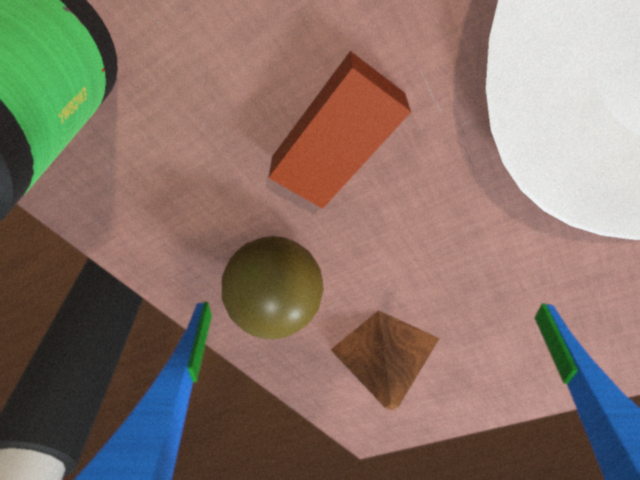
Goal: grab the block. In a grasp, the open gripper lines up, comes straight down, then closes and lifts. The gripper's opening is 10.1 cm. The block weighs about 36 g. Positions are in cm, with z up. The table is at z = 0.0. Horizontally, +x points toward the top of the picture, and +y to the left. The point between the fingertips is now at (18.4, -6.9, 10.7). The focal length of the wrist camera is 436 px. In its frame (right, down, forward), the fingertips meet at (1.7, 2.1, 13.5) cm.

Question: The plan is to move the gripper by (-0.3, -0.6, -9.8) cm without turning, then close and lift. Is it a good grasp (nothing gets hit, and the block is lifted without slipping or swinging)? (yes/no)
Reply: yes

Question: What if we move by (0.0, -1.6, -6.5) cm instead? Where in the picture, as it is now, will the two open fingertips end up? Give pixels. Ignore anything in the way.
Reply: (278, 186) and (519, 187)

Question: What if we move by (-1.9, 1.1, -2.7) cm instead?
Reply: (204, 285) and (467, 286)

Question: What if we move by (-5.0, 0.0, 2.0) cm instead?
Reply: (223, 443) and (510, 445)
